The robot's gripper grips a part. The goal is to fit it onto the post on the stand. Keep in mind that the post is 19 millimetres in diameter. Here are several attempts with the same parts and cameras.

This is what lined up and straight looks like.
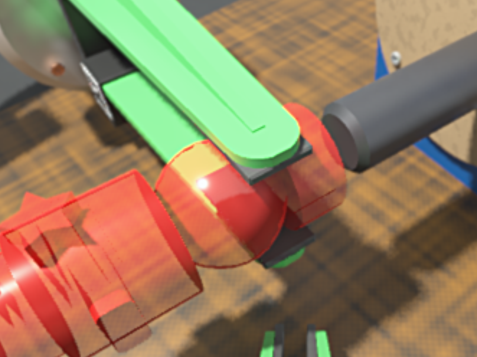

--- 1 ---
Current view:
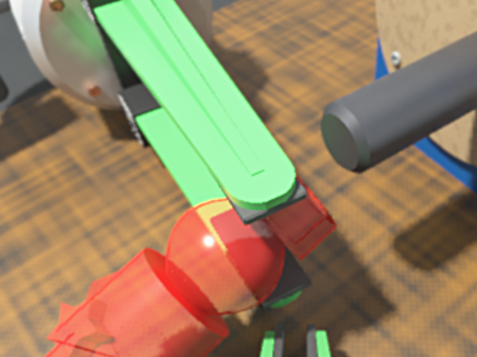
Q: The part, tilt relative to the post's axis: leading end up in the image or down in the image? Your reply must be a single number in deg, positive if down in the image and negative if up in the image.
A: -14

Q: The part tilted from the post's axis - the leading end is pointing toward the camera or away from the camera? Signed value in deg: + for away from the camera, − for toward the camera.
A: -16

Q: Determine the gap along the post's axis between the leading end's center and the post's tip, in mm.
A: 12.0 mm

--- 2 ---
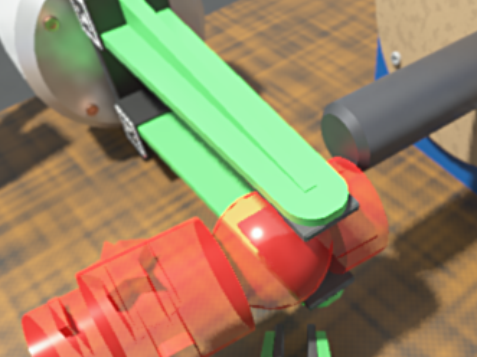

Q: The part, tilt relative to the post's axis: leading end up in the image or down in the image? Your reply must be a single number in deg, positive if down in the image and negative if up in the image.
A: +3

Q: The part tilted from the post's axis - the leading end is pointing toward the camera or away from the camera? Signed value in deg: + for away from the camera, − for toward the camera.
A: -1

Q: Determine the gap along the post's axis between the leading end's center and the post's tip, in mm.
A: 1.2 mm

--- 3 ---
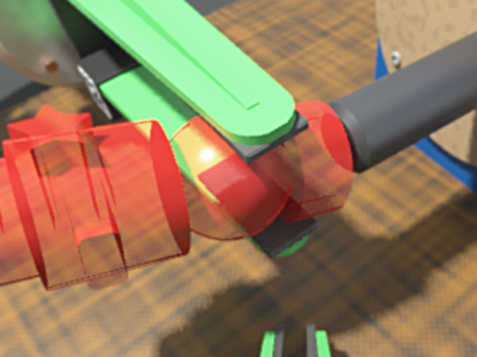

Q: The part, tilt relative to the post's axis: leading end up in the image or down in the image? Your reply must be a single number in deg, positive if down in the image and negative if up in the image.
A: +15

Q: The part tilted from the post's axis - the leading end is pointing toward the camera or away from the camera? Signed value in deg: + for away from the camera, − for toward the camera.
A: +3

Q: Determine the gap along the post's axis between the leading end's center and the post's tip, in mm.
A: 4.6 mm

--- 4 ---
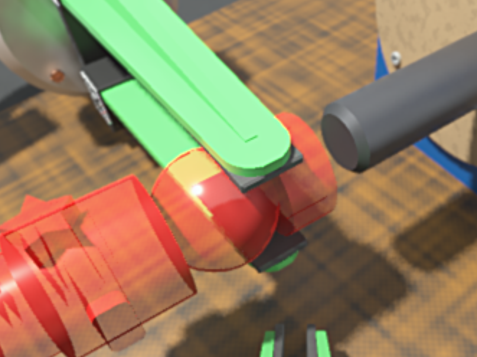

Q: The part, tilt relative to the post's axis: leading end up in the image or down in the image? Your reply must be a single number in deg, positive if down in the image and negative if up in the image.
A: +1

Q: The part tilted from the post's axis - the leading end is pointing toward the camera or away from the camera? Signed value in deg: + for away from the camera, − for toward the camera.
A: +1

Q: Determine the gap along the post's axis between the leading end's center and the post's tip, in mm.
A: 8.9 mm

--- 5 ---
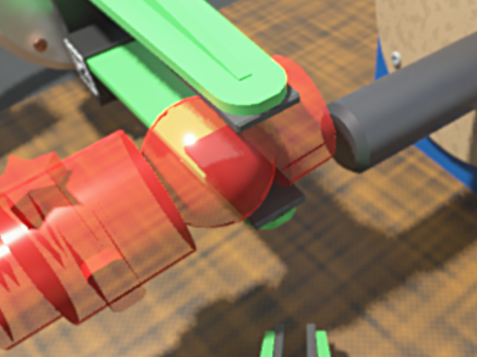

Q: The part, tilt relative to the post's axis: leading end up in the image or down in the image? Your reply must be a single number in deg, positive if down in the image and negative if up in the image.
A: -4

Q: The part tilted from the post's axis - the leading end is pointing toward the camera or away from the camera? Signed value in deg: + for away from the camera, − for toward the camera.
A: -2

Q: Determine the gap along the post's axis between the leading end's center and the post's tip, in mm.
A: 5.8 mm
